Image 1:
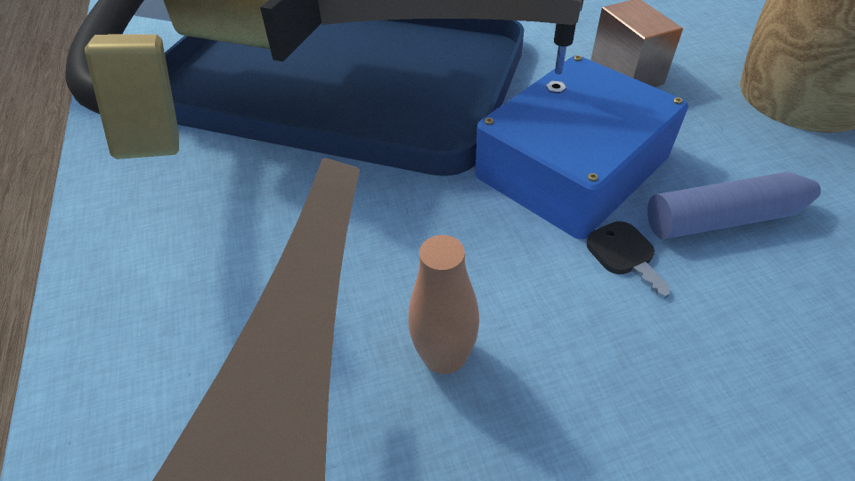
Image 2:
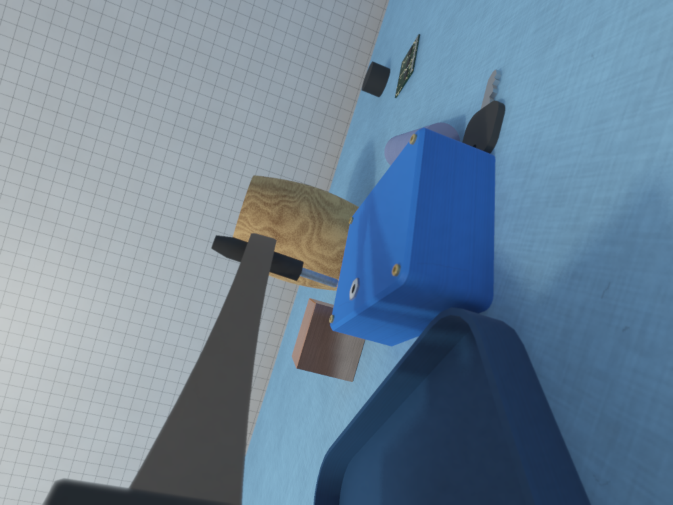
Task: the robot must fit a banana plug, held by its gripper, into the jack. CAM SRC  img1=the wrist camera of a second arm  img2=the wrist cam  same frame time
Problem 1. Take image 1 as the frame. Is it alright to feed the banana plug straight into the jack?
Not yet. Swing the banana plug's rear end 3 deg away from the camera, pivoting on its leading end. Then push it straight in.
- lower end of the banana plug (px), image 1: (558, 72)
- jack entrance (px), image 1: (556, 86)
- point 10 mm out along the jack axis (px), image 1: (559, 69)
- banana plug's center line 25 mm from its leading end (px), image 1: (565, 27)
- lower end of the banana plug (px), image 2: (337, 283)
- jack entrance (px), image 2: (353, 288)
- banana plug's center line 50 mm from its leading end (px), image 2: (228, 246)
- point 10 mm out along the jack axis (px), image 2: (332, 282)
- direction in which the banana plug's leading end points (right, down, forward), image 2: [0.91, 0.33, 0.24]
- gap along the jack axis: 7.9 mm
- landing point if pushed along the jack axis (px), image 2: (353, 288)
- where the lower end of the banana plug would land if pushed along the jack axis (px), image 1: (556, 86)
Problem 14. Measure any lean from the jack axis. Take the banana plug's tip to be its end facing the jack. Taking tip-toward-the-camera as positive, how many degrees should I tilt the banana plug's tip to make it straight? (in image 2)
2 degrees
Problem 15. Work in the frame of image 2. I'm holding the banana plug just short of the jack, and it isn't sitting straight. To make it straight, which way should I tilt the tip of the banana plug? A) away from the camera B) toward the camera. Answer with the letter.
B
